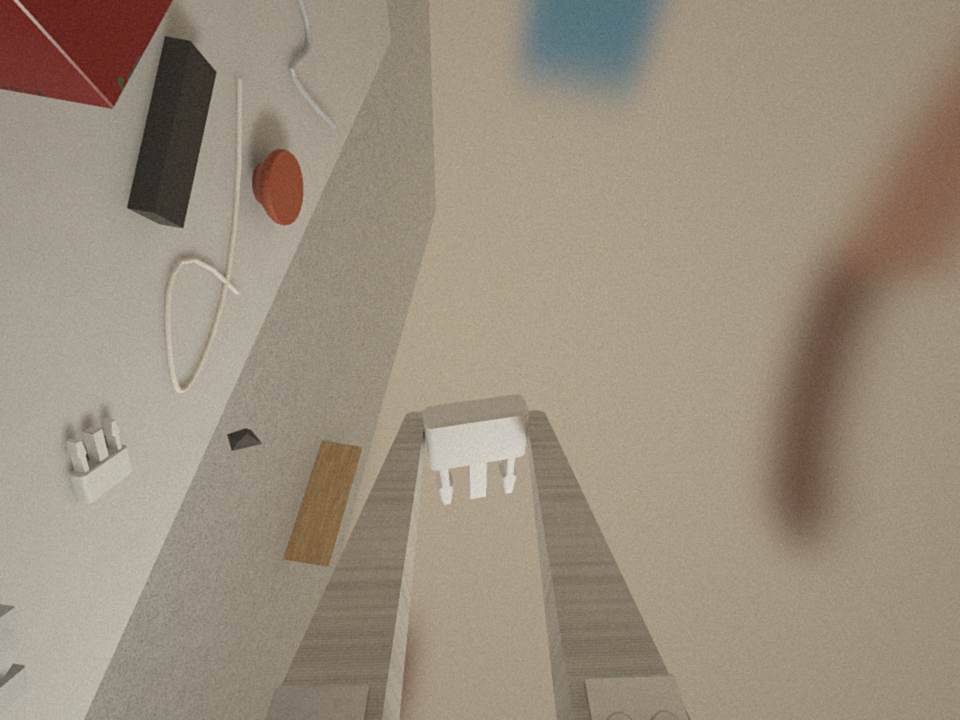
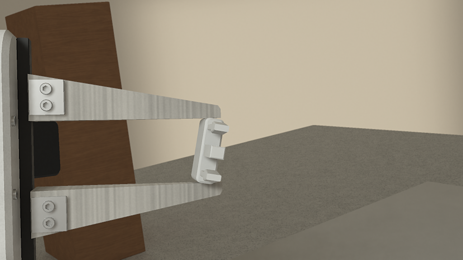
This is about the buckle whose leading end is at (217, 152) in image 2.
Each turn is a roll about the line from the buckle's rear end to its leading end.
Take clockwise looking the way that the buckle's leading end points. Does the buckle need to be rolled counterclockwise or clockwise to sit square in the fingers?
Clockwise
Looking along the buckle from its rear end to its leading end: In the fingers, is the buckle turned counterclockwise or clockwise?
Counterclockwise
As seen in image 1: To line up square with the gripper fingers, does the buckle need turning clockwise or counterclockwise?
Clockwise
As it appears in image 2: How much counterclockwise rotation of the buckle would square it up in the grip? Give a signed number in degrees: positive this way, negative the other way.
10
